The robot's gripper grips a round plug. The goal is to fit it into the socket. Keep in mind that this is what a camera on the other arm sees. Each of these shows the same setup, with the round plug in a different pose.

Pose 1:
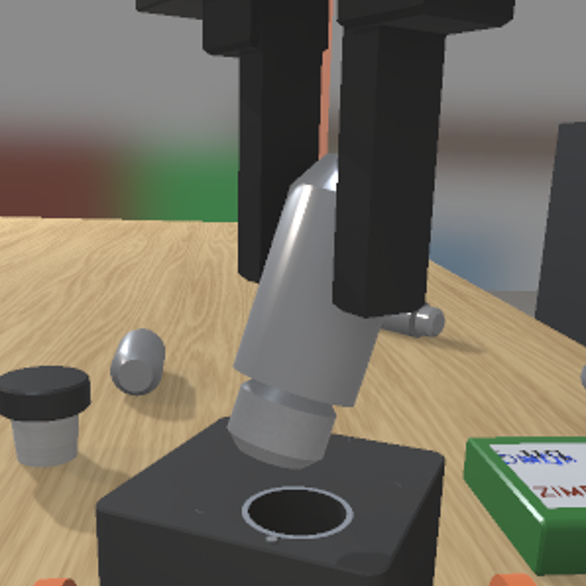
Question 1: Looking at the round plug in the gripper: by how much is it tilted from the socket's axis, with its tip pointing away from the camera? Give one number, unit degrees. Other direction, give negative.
-11
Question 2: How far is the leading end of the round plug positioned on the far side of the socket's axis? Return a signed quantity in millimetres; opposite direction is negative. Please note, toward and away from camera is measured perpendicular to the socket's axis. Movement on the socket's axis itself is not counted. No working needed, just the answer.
-3.8

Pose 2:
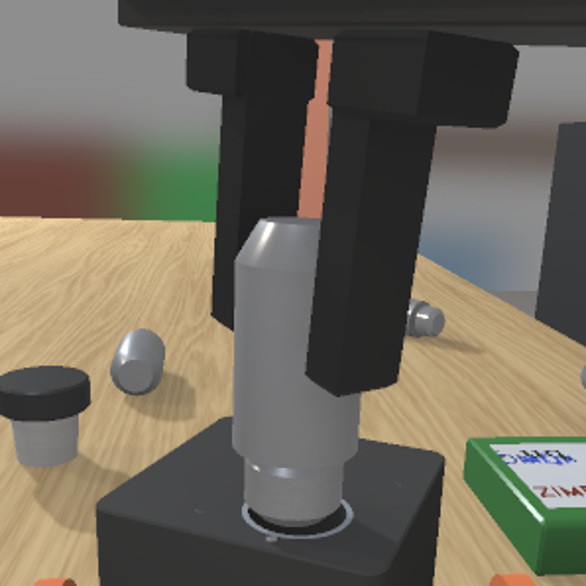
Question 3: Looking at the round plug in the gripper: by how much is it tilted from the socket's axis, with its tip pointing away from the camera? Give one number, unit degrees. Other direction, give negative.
0
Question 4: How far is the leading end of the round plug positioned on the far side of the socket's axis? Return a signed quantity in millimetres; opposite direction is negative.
-2.5

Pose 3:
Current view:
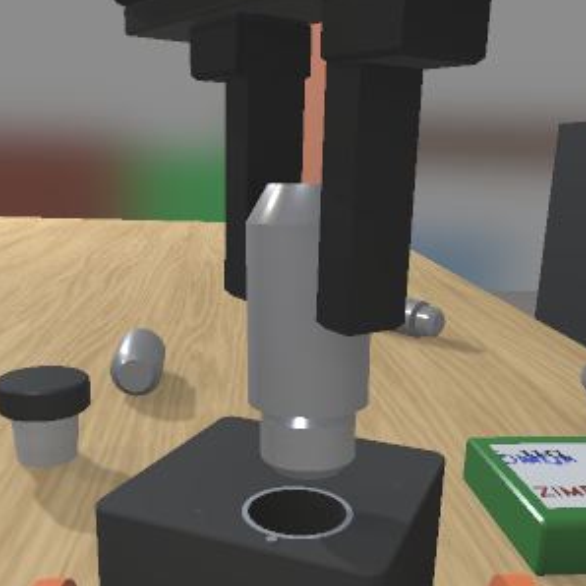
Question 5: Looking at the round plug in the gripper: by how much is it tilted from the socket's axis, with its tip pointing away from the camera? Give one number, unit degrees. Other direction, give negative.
-3
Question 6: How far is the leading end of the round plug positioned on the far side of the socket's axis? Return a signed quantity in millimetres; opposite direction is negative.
4.9

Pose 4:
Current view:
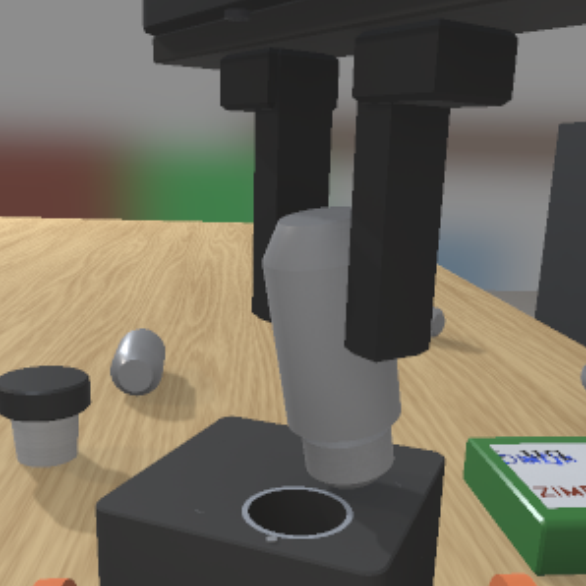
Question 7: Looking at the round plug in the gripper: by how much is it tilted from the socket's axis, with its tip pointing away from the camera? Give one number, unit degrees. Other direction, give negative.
7
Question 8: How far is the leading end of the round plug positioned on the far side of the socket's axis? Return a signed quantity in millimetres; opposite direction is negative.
14.3

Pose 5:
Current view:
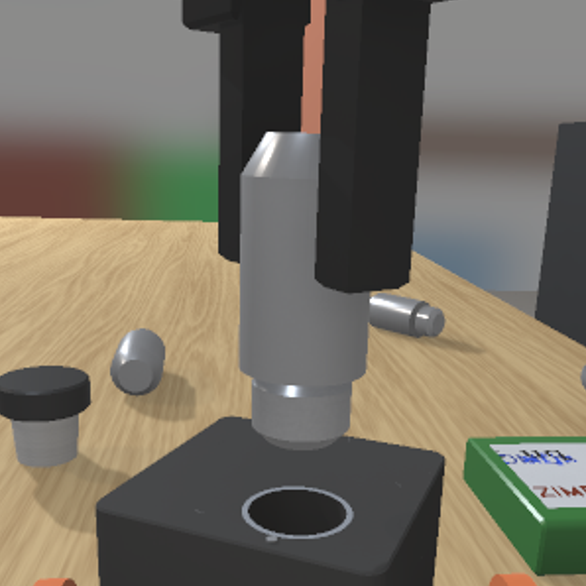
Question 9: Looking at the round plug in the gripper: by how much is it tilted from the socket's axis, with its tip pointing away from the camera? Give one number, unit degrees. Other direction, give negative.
0
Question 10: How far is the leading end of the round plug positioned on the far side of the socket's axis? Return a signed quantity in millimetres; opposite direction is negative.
0.0

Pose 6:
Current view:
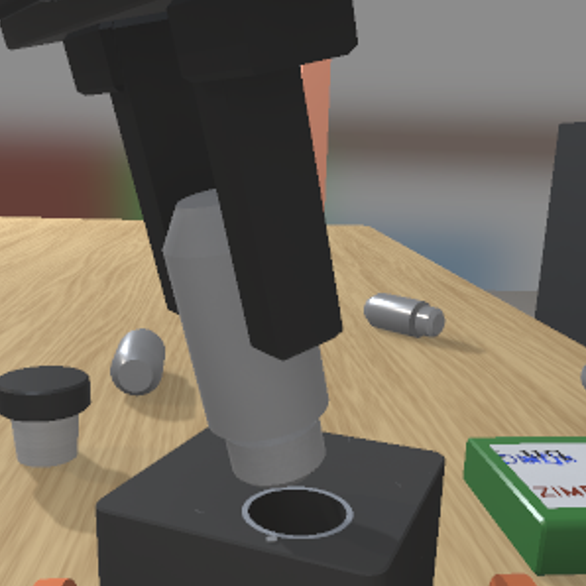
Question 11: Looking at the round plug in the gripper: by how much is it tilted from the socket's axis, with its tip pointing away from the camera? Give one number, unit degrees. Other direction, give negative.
8
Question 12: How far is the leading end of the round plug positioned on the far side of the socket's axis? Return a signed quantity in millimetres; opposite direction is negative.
3.6

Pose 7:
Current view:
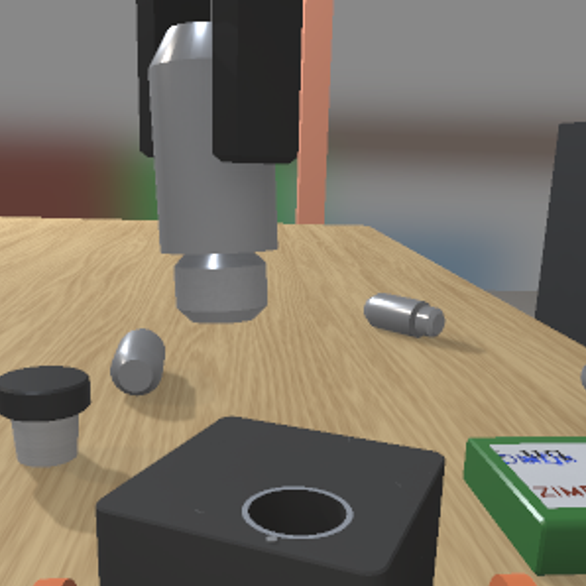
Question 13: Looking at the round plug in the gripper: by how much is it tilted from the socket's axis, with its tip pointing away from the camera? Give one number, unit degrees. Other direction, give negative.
-4
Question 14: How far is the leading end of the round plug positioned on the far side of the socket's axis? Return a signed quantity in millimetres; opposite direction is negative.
17.8

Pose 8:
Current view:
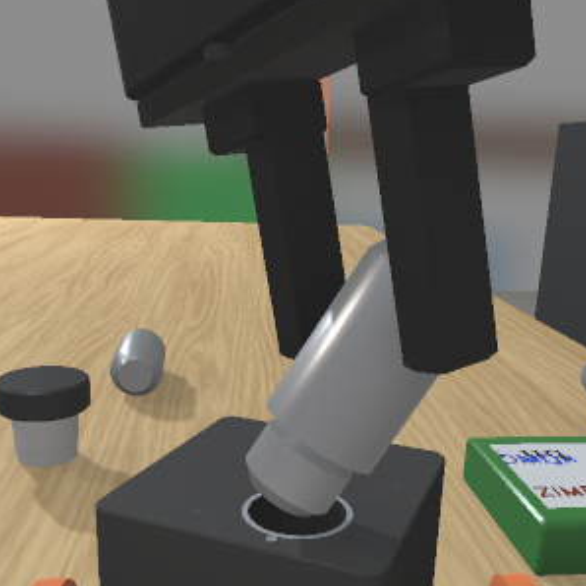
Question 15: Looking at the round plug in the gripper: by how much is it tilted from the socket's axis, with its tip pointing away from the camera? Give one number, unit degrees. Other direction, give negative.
-5
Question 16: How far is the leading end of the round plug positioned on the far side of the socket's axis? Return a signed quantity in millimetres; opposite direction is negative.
-2.7
